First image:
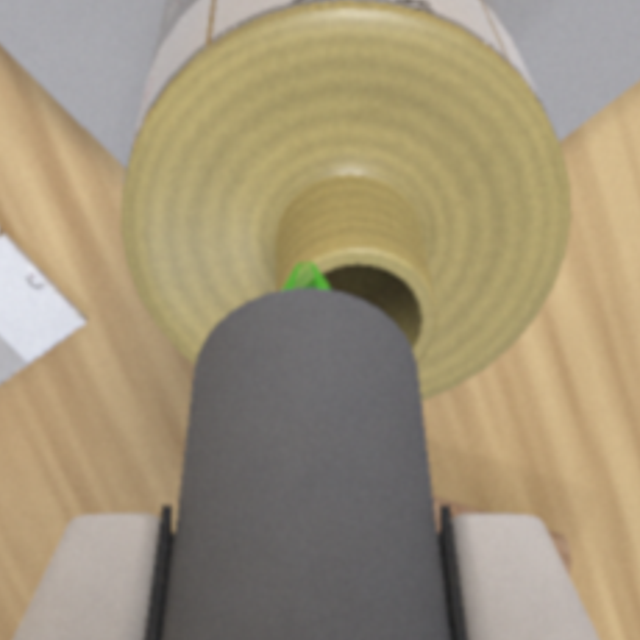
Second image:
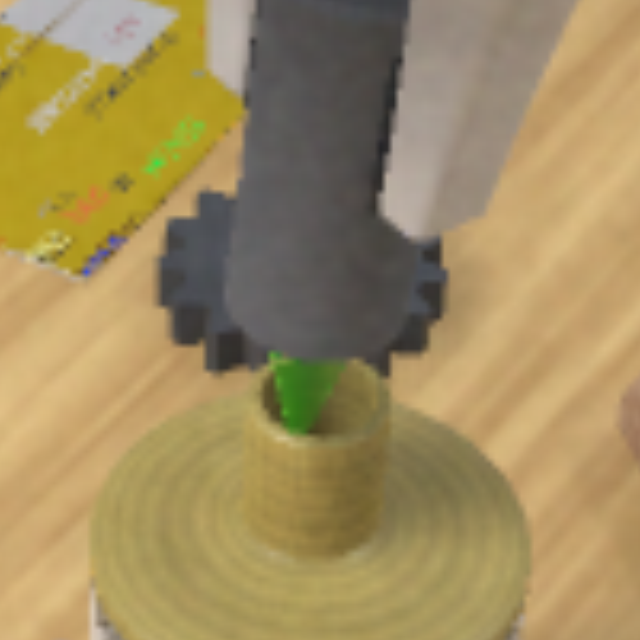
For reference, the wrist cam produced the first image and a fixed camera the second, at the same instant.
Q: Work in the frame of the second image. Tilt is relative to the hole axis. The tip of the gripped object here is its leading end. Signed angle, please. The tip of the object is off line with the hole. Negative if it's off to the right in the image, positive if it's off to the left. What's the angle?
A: 3.7°

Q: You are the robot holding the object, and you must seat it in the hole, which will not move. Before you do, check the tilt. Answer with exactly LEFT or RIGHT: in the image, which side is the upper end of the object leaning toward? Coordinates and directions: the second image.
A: RIGHT

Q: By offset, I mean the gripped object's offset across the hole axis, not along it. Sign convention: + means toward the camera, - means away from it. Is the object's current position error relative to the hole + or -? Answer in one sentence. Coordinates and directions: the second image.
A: The error is +.

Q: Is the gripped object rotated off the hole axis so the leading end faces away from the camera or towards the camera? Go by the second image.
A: Towards

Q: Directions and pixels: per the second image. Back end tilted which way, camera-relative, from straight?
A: Away from the camera.
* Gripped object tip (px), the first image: (306,271)
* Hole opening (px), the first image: (357,321)
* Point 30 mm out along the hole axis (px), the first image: (377,508)
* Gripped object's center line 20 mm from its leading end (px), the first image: (306,397)
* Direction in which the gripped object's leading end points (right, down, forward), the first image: [0.00, -0.43, 0.90]
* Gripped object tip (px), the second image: (297,428)
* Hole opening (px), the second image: (319,396)
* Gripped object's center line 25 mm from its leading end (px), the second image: (323,250)
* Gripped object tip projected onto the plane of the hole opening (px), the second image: (295,449)
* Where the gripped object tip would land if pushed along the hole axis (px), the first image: (305,256)

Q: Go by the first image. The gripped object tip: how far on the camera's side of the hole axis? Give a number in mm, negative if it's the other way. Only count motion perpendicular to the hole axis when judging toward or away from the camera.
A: 7.9

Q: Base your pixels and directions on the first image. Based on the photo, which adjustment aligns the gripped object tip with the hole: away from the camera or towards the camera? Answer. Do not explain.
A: Away

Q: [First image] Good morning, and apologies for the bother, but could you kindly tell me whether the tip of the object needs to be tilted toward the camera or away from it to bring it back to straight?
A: Away
